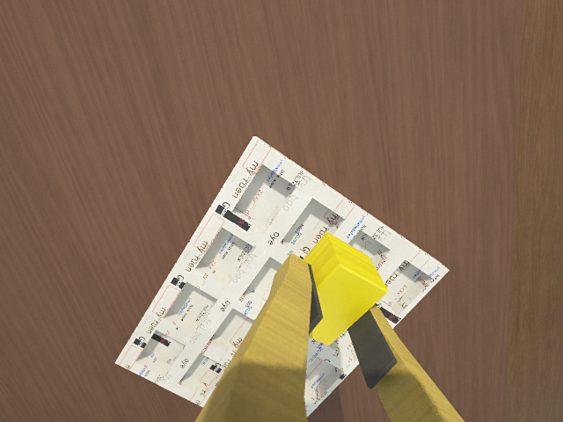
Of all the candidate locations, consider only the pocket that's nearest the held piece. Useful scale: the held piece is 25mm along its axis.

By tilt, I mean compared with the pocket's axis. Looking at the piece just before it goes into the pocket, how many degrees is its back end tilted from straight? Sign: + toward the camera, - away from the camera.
-11.6°
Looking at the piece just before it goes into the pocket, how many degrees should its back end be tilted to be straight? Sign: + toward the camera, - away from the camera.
+11.6°
